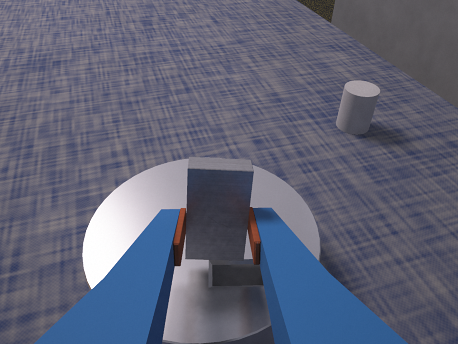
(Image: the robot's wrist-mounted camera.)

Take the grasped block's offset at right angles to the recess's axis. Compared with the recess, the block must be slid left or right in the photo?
Right
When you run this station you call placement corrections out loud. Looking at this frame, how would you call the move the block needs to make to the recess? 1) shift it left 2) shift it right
2
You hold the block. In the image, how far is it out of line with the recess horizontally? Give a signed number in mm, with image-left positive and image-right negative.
+10.5 mm
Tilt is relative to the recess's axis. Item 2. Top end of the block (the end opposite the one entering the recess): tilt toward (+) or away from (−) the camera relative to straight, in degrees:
-14°
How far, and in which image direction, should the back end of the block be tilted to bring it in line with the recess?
3° to the left
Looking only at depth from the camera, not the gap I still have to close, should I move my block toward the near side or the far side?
Toward the near side.
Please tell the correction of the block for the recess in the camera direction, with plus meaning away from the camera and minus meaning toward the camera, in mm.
-2.8 mm
